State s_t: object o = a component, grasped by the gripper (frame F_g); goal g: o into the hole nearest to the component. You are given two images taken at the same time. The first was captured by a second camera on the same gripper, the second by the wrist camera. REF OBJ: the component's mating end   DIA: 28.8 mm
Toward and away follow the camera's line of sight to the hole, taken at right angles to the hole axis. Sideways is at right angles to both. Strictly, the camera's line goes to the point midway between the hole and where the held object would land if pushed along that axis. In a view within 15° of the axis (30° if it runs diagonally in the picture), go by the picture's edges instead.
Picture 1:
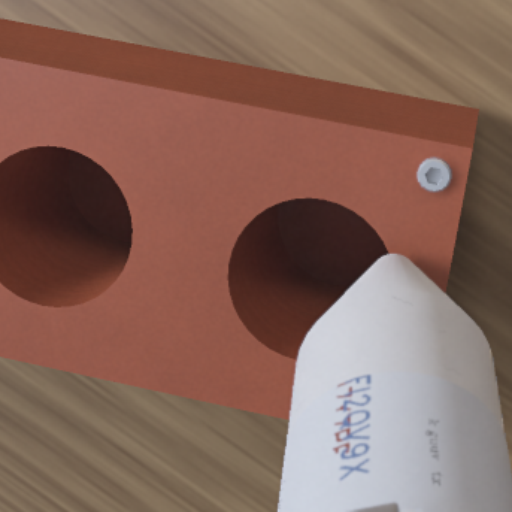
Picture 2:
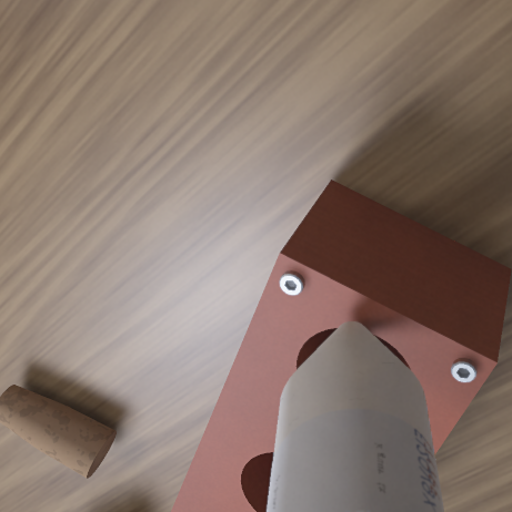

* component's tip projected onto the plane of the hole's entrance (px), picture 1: (395, 266)
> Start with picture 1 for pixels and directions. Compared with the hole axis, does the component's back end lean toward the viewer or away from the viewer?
away
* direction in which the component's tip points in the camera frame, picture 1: [-0.02, -0.37, 0.93]
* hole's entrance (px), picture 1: (310, 280)
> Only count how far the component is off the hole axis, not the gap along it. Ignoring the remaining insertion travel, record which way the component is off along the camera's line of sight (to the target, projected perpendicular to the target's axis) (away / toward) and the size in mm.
Toward, 8.9 mm
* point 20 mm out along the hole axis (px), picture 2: (330, 438)
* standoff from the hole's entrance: 2.8 mm
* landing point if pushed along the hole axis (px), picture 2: (354, 327)
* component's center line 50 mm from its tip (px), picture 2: (355, 506)
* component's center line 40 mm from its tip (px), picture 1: (396, 443)
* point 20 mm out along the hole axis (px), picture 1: (285, 324)
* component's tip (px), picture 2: (351, 334)
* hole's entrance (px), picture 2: (354, 378)
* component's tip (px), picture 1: (393, 271)
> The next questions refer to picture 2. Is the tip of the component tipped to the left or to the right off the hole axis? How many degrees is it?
left, 14°
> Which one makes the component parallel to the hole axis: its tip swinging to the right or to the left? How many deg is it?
right, 14°
